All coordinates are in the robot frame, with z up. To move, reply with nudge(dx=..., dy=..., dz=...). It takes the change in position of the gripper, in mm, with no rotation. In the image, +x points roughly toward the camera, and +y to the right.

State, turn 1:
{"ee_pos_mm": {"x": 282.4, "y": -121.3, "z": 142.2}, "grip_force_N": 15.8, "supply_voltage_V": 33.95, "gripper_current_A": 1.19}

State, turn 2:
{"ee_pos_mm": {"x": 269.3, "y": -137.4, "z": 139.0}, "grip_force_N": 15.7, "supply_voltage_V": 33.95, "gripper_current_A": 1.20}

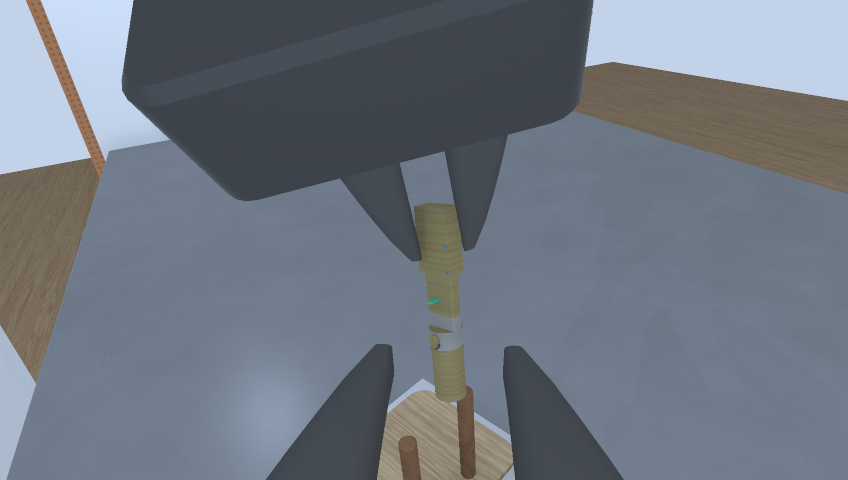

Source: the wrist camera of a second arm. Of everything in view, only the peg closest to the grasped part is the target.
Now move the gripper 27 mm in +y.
nudge(dx=0.0, dy=27.0, dz=0.0)

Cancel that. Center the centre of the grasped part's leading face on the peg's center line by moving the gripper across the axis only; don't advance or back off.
nudge(dx=-3.7, dy=6.5, dz=0.0)
